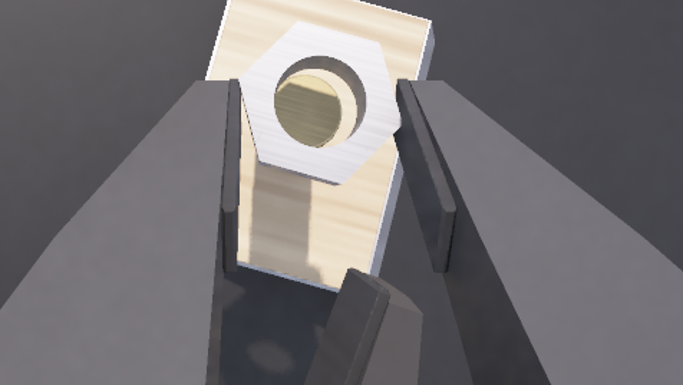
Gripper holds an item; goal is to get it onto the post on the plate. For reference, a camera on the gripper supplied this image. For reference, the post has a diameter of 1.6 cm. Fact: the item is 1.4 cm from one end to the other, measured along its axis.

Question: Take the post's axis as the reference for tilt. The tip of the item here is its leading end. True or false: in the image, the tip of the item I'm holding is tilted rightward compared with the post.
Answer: True
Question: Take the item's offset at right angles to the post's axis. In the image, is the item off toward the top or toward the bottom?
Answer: Bottom
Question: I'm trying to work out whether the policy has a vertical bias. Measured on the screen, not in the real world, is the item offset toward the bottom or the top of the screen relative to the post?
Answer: Bottom
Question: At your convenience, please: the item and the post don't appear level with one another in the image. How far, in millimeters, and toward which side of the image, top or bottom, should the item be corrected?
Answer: Toward the top, 1 mm
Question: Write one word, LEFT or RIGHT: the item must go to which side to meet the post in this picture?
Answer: LEFT
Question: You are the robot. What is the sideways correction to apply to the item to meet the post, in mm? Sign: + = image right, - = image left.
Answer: -1 mm
